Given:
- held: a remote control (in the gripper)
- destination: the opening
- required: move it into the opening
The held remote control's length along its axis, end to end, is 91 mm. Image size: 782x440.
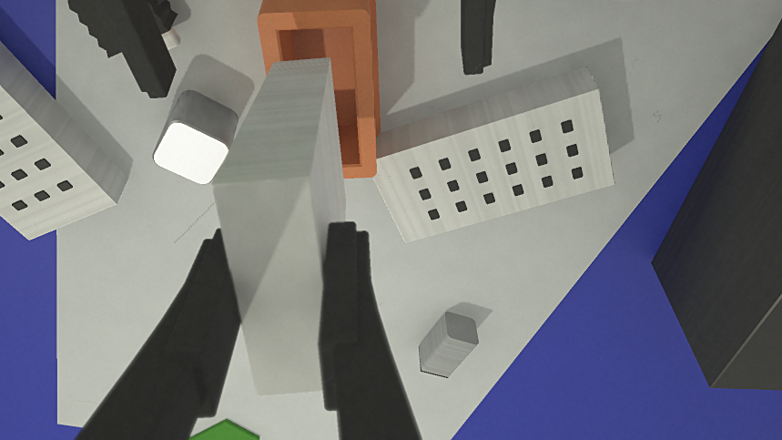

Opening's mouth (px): (322, 103)
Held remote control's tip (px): (311, 134)
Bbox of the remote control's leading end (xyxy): [273, 57, 346, 204]
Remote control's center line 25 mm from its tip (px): (306, 164)
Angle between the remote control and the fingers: 0 deg
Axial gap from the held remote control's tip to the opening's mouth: 17.9 mm
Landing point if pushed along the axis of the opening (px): (315, 104)
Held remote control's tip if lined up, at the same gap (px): (319, 134)
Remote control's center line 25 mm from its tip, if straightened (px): (306, 184)

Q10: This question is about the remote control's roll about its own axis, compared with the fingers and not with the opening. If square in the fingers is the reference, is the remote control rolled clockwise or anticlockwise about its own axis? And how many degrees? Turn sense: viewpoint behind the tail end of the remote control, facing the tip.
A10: 2 deg anticlockwise

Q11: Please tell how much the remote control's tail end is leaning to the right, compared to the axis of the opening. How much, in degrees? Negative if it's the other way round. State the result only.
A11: -1

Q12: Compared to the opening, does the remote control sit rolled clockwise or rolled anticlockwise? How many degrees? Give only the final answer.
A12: 2 deg anticlockwise

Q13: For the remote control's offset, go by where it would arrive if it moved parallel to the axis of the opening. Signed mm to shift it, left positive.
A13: -2.4 mm

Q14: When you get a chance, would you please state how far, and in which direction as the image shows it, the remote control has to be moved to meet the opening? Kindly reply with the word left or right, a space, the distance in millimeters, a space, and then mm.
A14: right 2.4 mm

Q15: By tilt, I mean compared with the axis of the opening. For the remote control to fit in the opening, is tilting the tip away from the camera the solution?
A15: No

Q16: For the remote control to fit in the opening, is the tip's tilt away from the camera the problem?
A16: Yes
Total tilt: 15 deg
